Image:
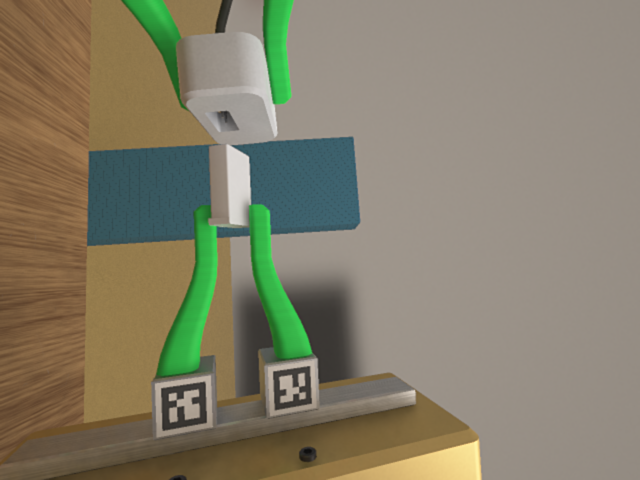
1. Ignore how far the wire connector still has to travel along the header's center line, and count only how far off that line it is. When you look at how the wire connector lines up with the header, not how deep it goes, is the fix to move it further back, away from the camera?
No
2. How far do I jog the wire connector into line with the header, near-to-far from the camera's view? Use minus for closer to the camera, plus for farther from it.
-5.4 mm
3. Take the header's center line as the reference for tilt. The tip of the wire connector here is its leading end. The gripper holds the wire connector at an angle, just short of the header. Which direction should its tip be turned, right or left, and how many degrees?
Left, 3 degrees
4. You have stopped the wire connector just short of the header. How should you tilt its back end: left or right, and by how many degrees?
Right, 3°
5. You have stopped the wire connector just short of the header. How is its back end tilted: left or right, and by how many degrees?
Left, 3°
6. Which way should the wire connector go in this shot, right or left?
It should go left.
